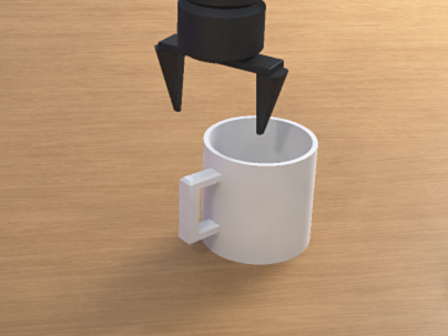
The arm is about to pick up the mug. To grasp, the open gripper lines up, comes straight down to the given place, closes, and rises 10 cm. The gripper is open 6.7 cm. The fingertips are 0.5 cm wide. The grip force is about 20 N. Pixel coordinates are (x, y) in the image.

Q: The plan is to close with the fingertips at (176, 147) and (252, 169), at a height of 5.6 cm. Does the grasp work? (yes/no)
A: yes
